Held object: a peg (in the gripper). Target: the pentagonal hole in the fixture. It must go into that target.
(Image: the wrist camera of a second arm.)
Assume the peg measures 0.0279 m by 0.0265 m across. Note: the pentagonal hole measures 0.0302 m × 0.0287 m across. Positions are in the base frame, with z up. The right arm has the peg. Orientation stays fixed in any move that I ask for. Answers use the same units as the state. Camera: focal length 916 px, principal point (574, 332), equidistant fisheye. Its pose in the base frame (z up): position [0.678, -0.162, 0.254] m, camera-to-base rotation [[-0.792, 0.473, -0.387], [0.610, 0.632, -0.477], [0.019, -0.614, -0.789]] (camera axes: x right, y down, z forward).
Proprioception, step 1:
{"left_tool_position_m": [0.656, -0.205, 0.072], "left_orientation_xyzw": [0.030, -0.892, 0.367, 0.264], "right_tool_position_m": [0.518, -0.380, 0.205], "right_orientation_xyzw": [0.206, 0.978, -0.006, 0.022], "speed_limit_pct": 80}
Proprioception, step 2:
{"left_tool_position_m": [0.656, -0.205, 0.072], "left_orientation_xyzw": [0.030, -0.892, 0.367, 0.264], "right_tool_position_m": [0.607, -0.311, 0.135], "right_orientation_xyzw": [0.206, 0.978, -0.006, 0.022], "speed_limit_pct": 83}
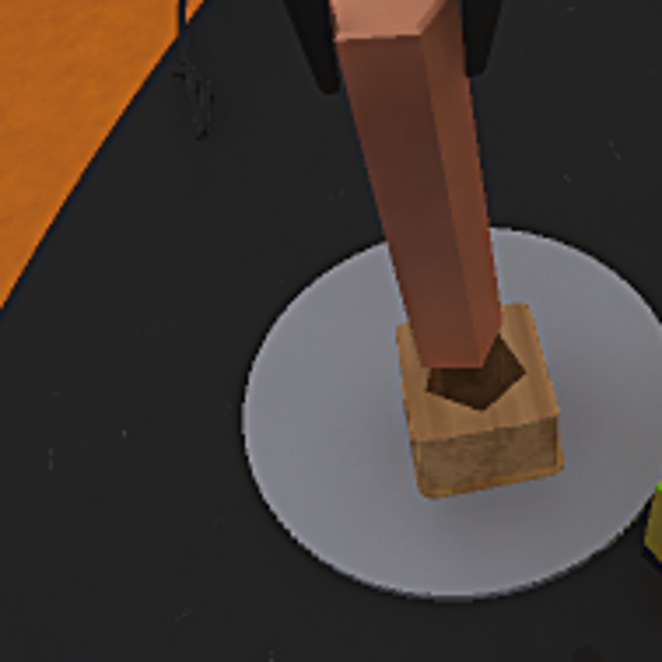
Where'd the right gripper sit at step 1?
[0.518, -0.380, 0.205]

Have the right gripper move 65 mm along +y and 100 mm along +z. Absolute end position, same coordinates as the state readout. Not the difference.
[0.607, -0.246, 0.235]
